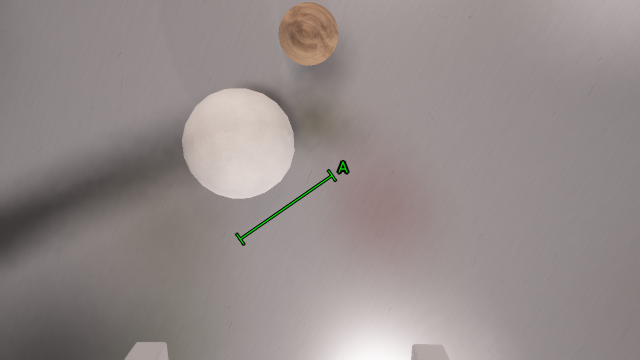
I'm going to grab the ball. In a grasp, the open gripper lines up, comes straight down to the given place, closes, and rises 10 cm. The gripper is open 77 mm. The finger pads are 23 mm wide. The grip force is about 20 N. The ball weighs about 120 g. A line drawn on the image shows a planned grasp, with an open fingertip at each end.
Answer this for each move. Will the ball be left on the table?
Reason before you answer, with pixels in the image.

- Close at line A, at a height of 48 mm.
Open fingertips: (240, 239) and (331, 175)
Way in: clear.
Between the pads: nothing. They close 5 mm to the side of it.
Answer: Yes.
